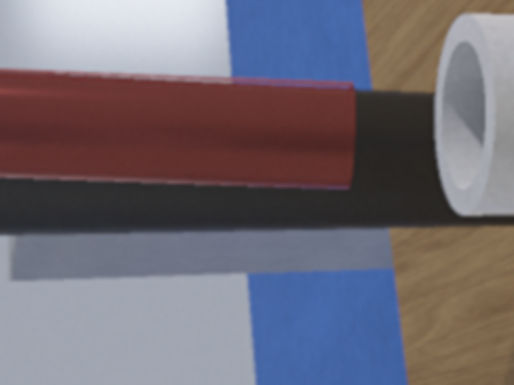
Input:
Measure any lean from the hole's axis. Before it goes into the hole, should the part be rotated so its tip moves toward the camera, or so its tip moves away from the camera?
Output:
It should be rotated so its tip moves away from the camera.
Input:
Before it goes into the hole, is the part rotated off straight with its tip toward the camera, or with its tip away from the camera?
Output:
It's rotated with its tip toward the camera.
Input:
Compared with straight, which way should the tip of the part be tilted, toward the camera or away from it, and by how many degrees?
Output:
Away from the camera, 6°
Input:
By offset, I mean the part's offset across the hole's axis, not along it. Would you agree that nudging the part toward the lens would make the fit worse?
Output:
No
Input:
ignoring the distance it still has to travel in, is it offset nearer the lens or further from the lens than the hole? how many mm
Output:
further from the lens, 3.6 mm
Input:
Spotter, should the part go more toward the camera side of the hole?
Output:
Yes
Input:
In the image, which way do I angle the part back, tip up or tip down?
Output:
Tip up
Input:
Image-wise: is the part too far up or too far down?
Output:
Too far down
